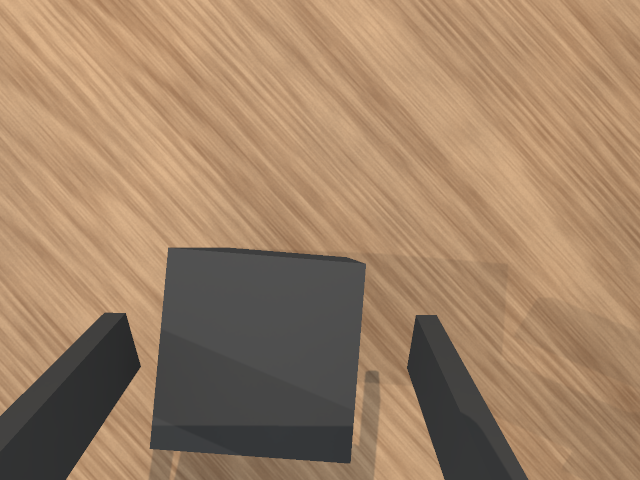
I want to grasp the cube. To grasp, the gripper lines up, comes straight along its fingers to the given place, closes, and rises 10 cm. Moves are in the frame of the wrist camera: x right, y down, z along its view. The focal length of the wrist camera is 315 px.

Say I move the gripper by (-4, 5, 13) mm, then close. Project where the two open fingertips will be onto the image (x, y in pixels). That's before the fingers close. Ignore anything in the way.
(148, 340) and (382, 341)

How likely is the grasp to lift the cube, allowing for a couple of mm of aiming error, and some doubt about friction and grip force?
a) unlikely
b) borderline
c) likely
c

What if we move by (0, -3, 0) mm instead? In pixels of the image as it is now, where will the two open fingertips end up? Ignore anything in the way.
(136, 324) and (409, 326)

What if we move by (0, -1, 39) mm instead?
(199, 301) and (381, 302)

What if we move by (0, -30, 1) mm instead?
(139, 213) and (408, 216)
